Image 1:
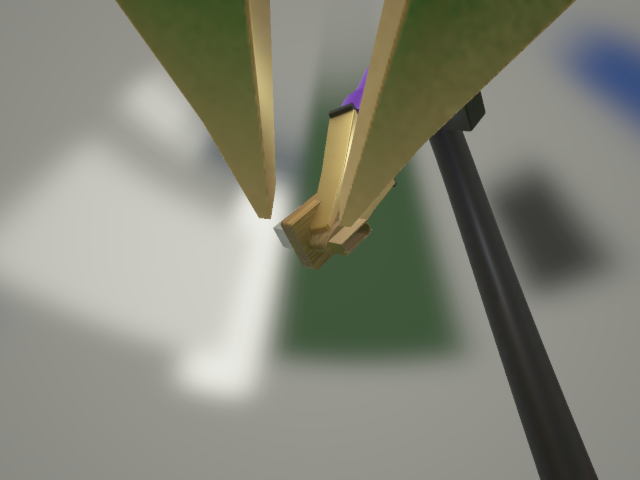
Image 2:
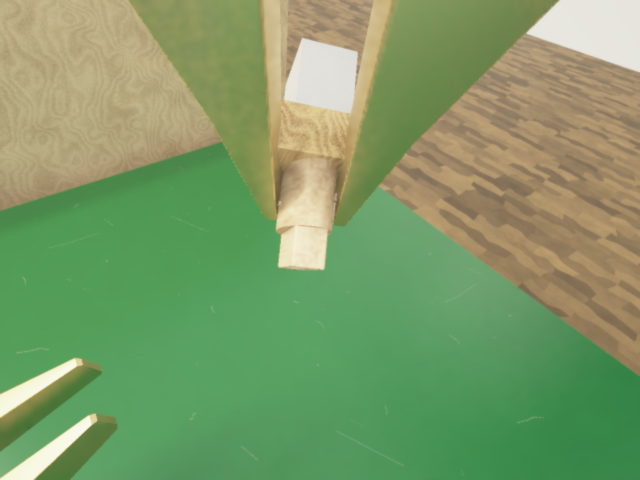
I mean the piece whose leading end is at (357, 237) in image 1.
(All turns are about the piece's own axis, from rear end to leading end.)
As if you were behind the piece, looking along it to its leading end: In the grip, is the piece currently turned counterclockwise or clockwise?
Counterclockwise

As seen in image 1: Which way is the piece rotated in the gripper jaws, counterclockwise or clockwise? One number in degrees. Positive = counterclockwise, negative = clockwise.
-12

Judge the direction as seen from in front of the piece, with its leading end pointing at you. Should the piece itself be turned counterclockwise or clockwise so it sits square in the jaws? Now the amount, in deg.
Counterclockwise, 12 degrees

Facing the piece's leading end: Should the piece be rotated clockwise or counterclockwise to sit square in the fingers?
Counterclockwise
